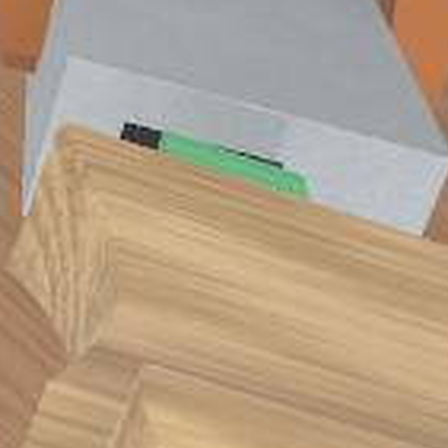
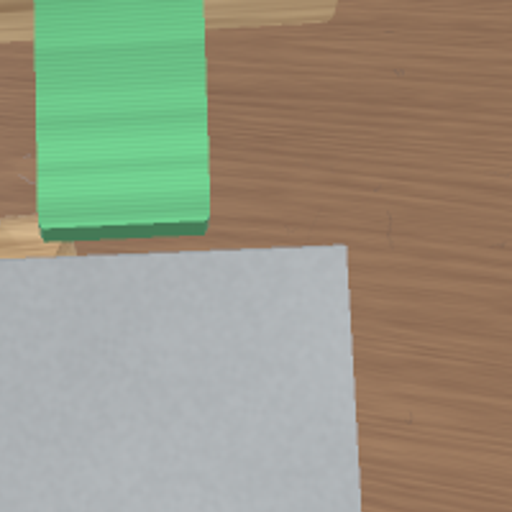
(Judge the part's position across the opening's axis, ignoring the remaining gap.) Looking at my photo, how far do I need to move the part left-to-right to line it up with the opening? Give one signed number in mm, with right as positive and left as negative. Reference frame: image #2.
+1.9 mm
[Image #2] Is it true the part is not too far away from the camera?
Yes
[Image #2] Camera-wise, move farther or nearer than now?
Farther
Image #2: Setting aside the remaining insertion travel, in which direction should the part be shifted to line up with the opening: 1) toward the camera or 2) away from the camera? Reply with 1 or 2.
2
